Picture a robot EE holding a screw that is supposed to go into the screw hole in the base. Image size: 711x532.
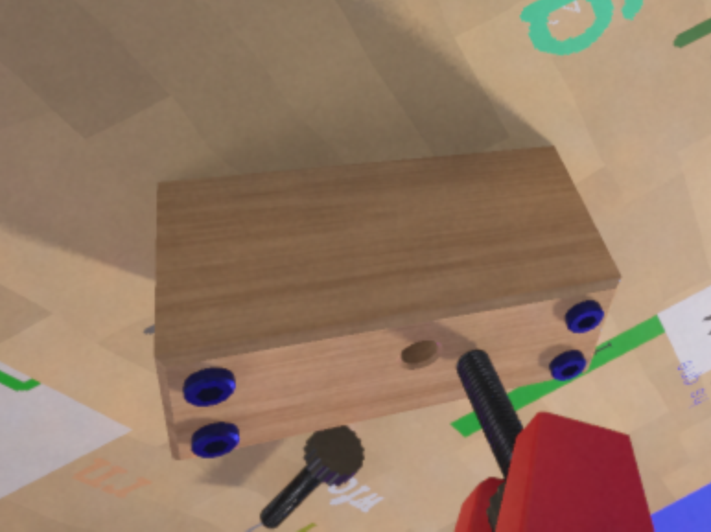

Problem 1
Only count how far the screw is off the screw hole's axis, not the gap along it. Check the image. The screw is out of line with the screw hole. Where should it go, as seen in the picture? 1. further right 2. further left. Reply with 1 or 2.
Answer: 2
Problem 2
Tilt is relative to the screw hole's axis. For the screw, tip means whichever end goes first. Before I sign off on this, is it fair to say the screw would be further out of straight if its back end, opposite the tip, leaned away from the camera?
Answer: No
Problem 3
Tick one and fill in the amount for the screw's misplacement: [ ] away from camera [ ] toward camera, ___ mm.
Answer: Away from camera, 4 mm
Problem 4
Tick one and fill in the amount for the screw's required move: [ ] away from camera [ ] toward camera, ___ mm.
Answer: Toward camera, 4 mm
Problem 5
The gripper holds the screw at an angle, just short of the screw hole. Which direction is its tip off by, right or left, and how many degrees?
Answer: Left, 6 degrees
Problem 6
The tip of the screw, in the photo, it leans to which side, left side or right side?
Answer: left
